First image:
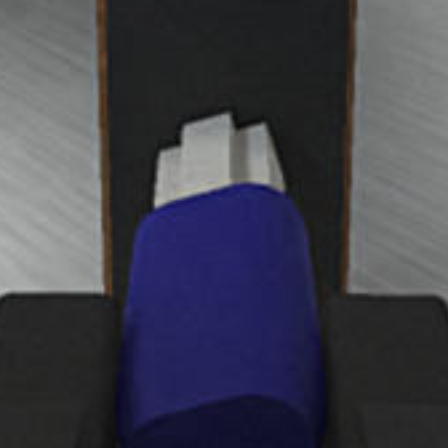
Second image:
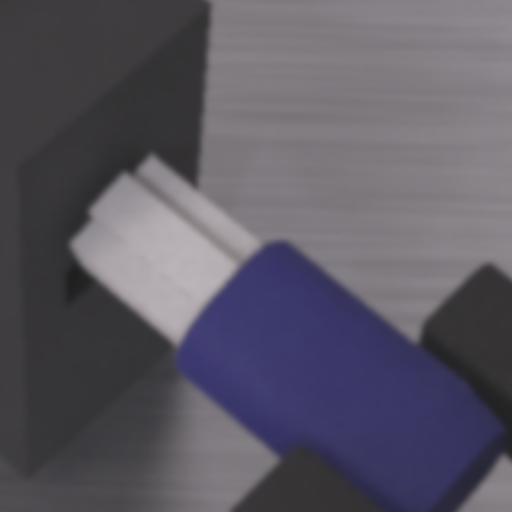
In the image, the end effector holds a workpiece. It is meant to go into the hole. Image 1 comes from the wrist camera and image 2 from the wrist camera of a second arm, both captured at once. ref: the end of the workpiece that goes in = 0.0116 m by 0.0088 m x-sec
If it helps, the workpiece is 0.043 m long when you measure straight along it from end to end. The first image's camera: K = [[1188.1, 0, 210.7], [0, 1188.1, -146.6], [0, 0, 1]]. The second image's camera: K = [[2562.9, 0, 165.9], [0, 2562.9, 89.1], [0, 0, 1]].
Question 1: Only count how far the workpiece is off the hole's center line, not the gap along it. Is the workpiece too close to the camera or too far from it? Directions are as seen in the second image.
Too close

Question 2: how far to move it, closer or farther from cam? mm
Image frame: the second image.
farther, 7.8 mm

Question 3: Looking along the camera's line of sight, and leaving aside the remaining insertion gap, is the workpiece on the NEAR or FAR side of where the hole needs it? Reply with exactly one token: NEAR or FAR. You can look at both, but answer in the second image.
NEAR

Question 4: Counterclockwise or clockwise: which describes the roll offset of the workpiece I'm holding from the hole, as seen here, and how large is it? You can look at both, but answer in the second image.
Counterclockwise, 17°.

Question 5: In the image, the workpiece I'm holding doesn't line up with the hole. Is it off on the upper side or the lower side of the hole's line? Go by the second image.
upper

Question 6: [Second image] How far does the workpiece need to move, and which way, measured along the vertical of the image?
3.7 mm toward the bottom

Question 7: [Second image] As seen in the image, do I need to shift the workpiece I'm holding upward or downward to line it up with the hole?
downward
